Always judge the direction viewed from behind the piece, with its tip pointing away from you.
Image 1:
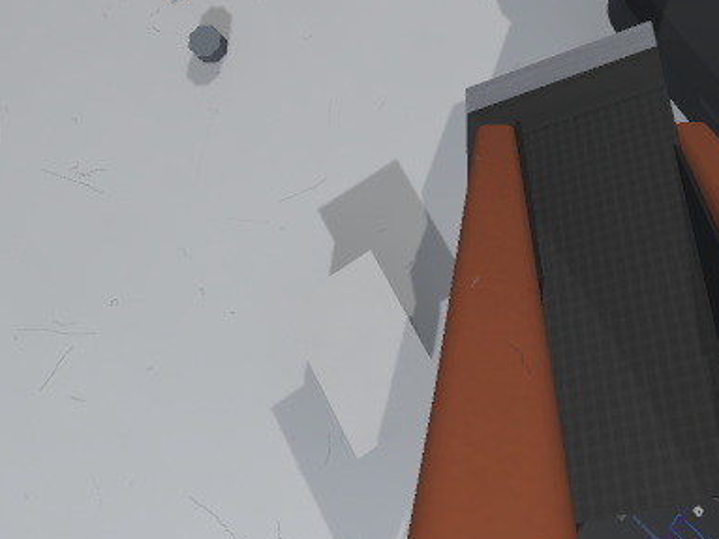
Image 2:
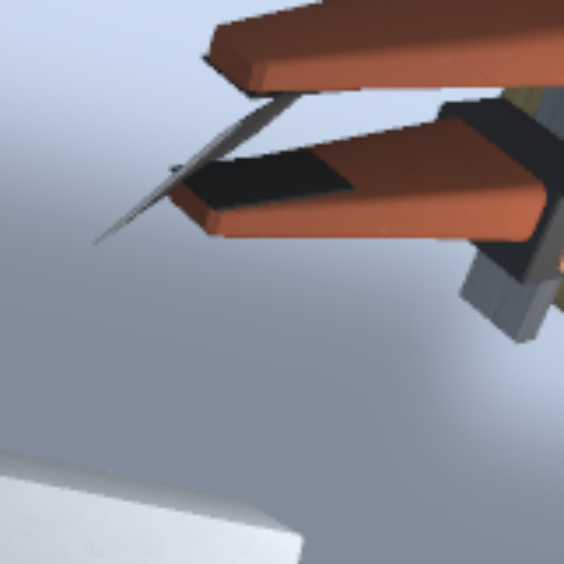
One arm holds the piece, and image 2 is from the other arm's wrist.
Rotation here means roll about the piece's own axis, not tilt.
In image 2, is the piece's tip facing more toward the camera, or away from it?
Toward
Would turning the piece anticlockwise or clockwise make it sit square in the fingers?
Clockwise
